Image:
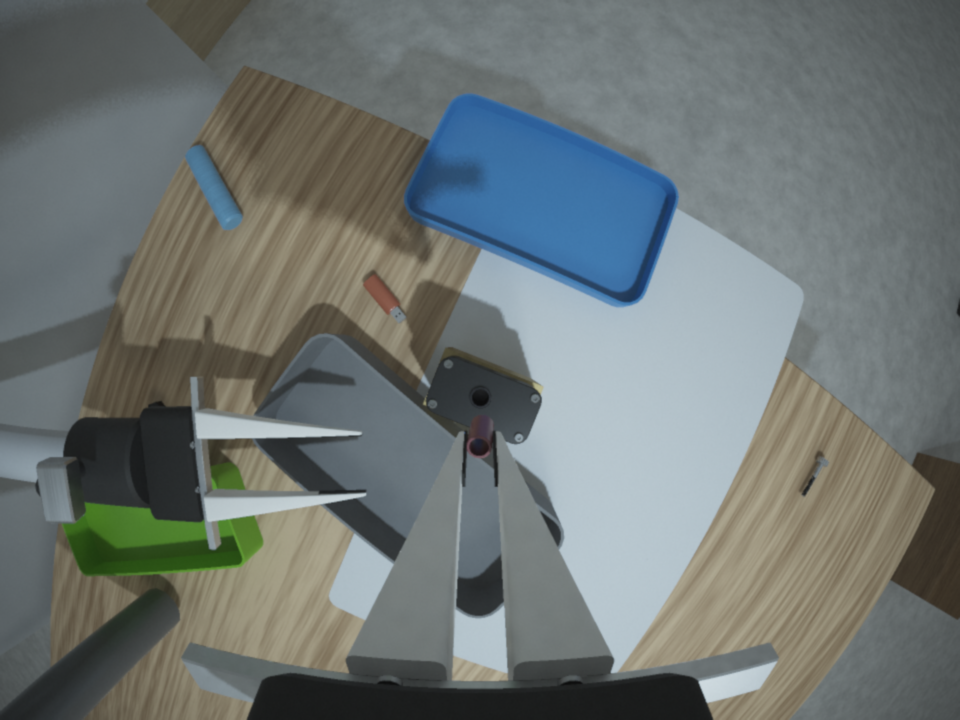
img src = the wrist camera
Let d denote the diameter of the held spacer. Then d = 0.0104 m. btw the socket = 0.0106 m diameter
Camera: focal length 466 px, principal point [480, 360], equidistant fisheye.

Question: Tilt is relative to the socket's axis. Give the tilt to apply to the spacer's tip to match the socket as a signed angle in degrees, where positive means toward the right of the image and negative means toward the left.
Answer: -4°

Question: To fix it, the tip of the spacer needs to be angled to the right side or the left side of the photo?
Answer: It needs to be angled to the left side.

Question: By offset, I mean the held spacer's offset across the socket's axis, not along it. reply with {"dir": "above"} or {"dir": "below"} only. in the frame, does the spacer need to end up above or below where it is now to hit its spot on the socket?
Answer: {"dir": "above"}

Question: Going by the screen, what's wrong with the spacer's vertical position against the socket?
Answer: It's low

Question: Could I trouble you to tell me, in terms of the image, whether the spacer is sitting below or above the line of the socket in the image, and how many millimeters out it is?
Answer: Below, 3.9 mm

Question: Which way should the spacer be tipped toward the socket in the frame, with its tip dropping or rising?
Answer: dropping
